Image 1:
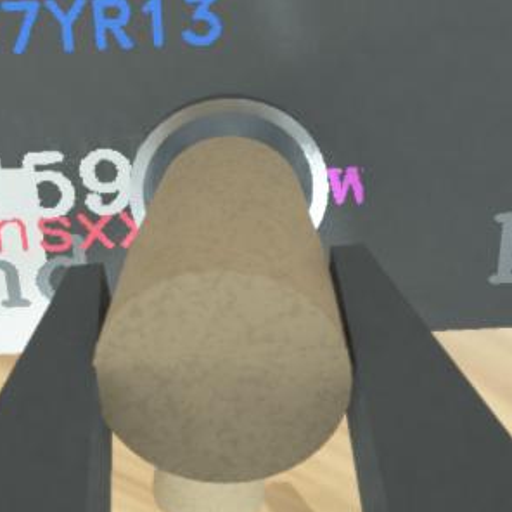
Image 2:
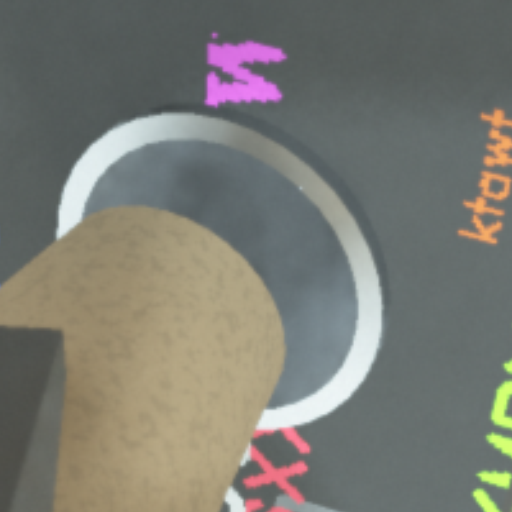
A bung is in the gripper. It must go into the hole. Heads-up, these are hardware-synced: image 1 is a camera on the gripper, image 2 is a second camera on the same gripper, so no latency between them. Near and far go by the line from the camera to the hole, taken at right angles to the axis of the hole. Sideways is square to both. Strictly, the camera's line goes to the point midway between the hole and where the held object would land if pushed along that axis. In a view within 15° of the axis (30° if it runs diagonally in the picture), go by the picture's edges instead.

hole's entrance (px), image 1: (228, 192)
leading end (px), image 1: (230, 203)
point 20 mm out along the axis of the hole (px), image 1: (236, 263)
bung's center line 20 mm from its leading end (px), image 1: (226, 280)
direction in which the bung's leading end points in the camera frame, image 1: [0.04, -0.42, 0.91]
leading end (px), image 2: (168, 318)
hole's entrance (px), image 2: (215, 284)
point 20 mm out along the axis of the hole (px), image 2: (98, 426)
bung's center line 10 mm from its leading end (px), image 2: (108, 397)
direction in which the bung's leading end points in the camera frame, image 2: [0.36, -0.68, 0.64]
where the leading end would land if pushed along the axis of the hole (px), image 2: (200, 280)
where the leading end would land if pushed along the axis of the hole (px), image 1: (227, 184)

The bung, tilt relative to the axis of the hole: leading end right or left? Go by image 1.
right

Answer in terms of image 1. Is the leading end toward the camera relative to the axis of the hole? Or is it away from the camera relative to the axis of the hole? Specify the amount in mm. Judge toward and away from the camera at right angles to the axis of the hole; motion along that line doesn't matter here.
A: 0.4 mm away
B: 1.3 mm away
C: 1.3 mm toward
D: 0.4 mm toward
C

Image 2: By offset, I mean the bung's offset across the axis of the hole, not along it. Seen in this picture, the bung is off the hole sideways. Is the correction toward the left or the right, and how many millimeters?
Toward the right, 1.1 mm

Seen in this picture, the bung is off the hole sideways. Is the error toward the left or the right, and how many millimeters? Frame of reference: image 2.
Toward the left, 1.1 mm

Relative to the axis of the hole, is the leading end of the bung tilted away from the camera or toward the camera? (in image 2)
toward

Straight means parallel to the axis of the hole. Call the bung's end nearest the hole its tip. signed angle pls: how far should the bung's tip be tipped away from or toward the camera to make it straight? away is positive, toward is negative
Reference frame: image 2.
+3.6°
